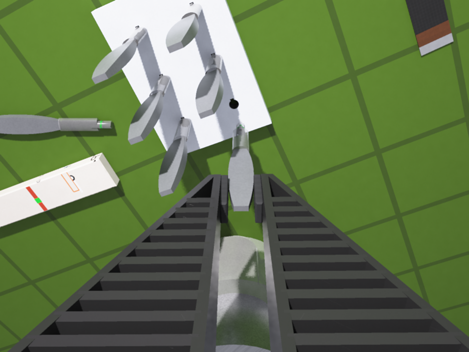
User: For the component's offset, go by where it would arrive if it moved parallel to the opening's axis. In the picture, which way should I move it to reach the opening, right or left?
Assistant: left
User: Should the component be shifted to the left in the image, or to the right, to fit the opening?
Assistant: It should be shifted to the left.
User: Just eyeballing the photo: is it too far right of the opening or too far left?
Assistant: It's too far right.
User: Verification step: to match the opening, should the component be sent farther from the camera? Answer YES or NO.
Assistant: NO
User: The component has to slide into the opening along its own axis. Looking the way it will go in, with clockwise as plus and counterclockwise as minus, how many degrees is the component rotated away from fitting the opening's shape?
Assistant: +20.6°
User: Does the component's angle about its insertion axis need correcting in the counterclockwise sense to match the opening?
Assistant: Yes.
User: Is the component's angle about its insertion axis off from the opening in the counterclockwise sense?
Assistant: No.
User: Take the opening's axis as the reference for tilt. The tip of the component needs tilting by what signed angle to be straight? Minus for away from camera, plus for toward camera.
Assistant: +2.6°
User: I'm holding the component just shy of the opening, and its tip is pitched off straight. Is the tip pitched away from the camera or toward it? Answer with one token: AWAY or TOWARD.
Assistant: AWAY
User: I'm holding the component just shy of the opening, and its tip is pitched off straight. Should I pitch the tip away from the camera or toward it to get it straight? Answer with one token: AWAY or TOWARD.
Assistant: TOWARD
